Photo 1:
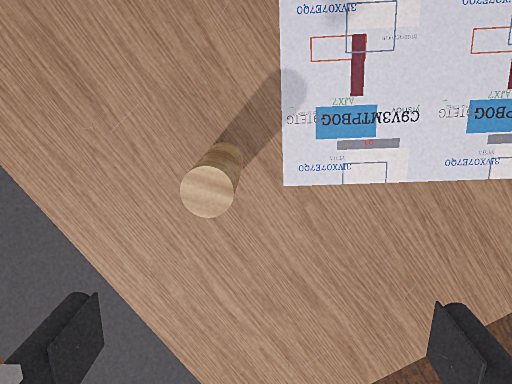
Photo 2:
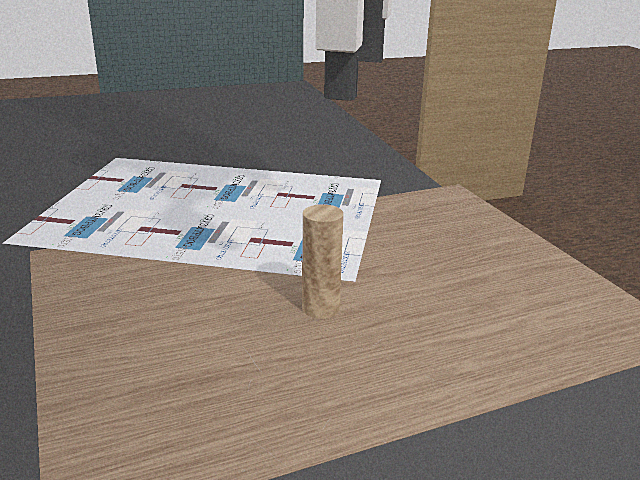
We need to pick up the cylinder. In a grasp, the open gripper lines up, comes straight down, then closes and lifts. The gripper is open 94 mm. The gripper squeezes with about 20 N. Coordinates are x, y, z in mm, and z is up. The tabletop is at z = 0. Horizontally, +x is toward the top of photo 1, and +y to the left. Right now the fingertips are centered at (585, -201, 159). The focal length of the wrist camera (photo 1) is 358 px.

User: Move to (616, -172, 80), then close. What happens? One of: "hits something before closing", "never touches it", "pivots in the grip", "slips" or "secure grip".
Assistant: never touches it

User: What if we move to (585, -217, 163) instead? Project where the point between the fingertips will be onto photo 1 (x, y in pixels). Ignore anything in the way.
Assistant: (320, 333)

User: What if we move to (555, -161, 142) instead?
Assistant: (150, 361)

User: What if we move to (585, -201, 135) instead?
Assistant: (264, 280)

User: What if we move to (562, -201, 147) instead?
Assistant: (263, 357)

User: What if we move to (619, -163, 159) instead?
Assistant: (117, 206)

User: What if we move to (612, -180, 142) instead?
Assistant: (197, 212)

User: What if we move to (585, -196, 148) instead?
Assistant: (246, 301)

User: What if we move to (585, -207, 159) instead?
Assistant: (284, 324)
